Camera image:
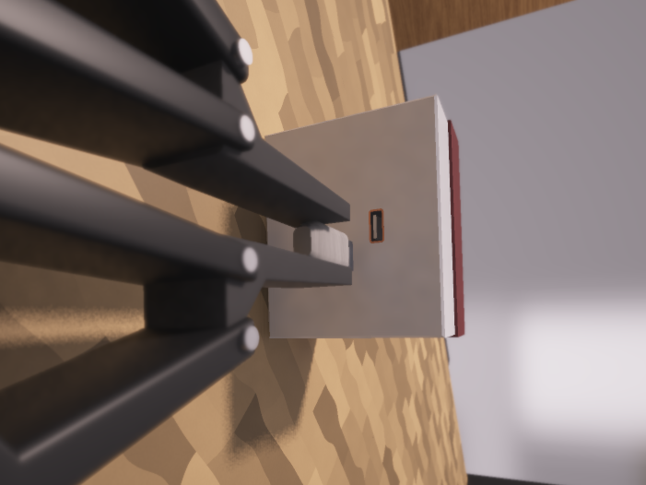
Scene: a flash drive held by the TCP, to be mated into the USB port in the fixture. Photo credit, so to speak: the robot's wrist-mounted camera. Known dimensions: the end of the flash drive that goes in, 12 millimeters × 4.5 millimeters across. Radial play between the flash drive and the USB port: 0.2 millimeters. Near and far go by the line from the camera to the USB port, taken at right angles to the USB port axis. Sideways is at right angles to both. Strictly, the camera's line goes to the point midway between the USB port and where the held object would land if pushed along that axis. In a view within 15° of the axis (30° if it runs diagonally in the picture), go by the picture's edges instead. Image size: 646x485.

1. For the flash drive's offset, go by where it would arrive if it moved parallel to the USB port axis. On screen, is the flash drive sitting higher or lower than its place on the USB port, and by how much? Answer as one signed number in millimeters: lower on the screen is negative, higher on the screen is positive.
-16 mm

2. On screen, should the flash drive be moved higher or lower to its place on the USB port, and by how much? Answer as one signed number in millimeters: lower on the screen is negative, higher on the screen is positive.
+16 mm

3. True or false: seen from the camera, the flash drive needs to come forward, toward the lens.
True

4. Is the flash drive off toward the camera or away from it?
away
